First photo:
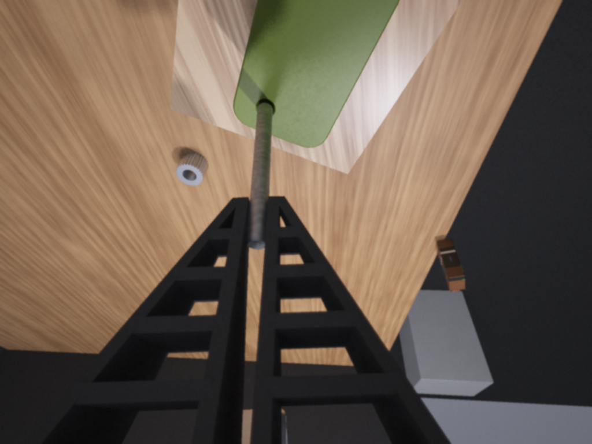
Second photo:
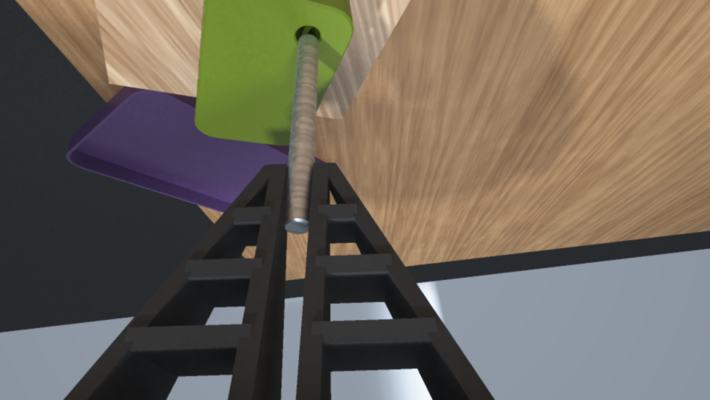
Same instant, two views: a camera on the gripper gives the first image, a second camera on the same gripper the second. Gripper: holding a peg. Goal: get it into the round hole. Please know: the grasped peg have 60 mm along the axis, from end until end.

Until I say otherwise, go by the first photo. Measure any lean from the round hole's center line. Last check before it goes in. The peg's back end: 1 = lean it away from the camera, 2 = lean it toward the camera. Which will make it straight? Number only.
2

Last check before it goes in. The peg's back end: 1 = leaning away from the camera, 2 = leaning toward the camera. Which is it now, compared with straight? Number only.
1

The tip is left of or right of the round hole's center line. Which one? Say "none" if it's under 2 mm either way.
none

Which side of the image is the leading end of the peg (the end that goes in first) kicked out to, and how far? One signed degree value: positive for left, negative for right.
7.3°

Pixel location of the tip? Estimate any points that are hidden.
(265, 109)

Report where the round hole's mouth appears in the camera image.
(265, 108)

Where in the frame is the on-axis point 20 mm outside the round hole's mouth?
(258, 135)

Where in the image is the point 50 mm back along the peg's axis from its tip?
(258, 214)

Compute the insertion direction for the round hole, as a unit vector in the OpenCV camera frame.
[0.06, -0.73, 0.68]

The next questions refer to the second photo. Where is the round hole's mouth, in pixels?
(308, 36)

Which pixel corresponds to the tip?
(308, 42)

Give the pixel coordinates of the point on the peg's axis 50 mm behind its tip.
(300, 185)

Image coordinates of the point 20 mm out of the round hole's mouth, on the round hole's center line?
(312, 92)

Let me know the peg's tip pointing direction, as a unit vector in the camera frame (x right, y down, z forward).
[-0.03, -0.83, 0.56]

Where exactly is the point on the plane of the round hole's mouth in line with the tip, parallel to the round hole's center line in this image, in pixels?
(308, 38)

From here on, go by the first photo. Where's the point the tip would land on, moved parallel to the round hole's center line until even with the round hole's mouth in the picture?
(265, 106)

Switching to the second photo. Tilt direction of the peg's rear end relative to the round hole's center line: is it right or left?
left

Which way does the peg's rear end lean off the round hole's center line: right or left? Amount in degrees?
left, 5.0°
